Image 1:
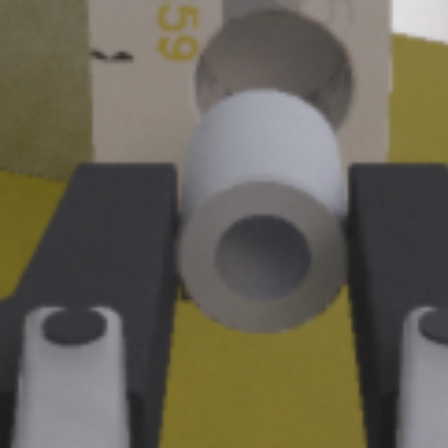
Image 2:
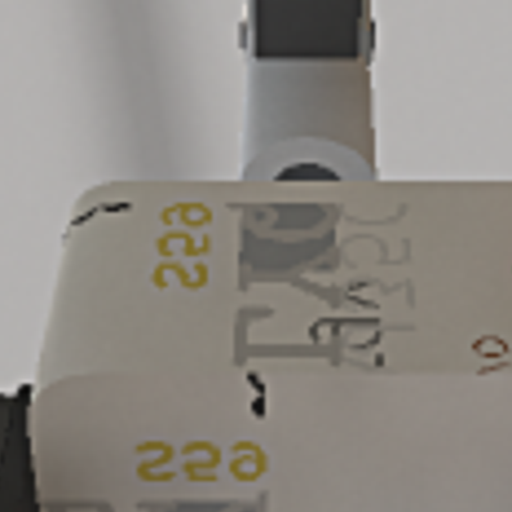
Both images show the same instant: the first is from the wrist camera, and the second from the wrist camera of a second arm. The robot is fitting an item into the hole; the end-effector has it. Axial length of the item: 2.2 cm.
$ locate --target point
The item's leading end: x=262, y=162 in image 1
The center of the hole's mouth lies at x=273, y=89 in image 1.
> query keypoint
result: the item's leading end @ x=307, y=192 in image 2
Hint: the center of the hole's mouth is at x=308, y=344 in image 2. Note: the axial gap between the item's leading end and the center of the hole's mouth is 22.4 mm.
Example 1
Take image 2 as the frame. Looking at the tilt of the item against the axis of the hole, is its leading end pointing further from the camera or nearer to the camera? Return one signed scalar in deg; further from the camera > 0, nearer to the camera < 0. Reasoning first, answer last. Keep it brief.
Leading end at x=307, y=192
20 mm back along its center line: x=308, y=89
If it were straight, that would be at x=308, y=89
The difference has a component of 0.1 px further from the camera
At about 6.32 px/mm, that's 0.1 / 6.32 = 0.0 mm
Its rear end leans asin(0.0 / 20) = 0° that way
Answer: 0
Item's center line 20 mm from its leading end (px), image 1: x=262, y=248
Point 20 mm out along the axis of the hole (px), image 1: x=274, y=154
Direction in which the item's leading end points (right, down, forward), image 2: [0.00, 0.50, -0.87]
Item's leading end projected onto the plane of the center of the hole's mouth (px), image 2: x=307, y=335
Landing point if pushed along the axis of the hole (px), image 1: x=262, y=88
